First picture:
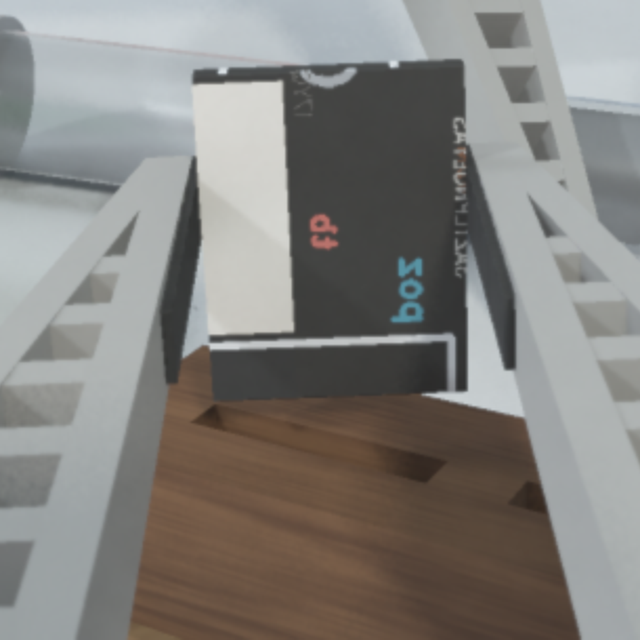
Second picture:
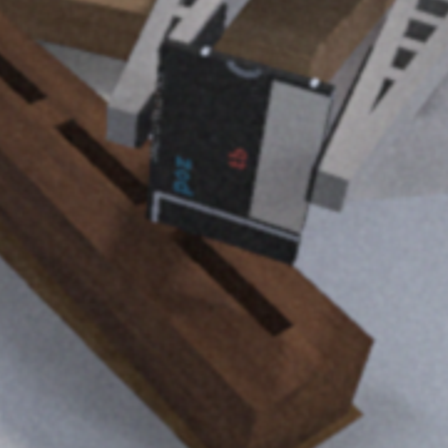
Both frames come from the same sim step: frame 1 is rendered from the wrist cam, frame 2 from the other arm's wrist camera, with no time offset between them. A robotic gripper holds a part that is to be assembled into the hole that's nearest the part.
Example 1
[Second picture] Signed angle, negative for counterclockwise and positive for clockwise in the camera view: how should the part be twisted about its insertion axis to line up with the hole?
30.9°

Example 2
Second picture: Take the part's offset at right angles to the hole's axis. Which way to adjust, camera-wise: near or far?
Near.

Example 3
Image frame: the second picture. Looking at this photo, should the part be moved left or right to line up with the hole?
It should be moved right.
